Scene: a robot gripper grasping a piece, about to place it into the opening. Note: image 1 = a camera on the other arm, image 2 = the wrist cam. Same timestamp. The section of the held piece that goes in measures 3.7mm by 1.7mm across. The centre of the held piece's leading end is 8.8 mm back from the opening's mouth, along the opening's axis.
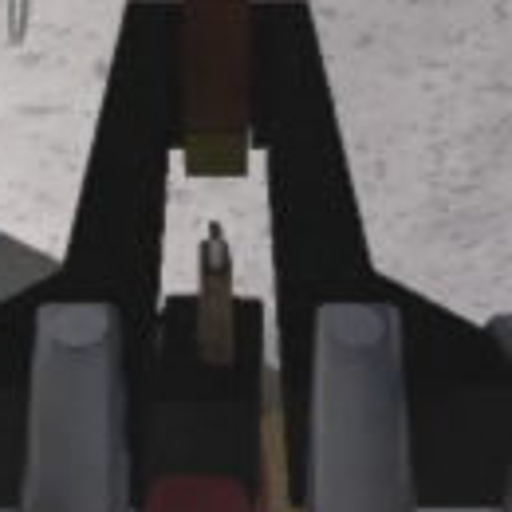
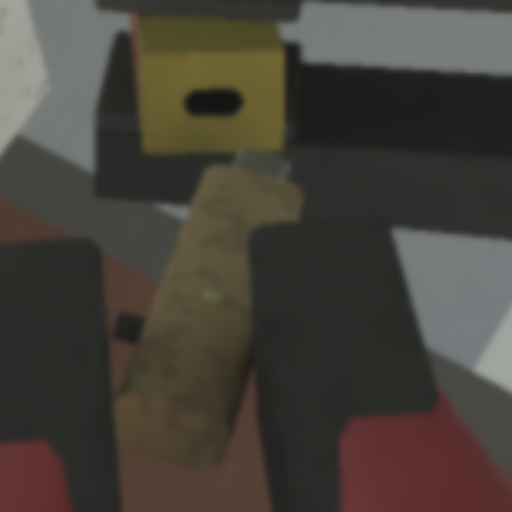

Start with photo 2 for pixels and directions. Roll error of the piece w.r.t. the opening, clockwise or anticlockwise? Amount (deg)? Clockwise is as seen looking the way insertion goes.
9 degrees clockwise

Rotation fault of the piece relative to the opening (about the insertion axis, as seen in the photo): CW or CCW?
CW

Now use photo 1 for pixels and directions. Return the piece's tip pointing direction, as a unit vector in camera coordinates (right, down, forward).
[0.00, -0.84, -0.54]

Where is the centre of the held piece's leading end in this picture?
x=215, y=229

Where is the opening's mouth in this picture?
x=217, y=159

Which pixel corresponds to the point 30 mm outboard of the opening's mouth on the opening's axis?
x=216, y=356

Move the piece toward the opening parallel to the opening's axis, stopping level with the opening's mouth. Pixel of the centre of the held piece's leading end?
x=215, y=168

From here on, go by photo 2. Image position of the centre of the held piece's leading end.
x=263, y=161

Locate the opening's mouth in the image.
x=213, y=102

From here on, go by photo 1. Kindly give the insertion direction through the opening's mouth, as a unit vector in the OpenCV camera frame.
[0.00, -0.96, -0.29]

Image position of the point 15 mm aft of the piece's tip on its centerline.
x=215, y=308

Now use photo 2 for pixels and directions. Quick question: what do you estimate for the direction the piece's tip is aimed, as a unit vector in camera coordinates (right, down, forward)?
[0.27, -0.42, 0.87]

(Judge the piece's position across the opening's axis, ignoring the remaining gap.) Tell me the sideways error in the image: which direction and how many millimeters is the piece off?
Right, 3 mm

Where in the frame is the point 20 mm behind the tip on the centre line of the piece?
x=206, y=323

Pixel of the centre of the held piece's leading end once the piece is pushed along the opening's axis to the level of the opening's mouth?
x=251, y=100

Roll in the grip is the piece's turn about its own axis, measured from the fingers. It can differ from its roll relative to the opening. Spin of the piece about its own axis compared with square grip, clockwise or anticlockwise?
clockwise

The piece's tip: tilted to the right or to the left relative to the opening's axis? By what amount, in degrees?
15 degrees right

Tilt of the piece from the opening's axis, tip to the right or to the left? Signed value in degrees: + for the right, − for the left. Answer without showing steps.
+15
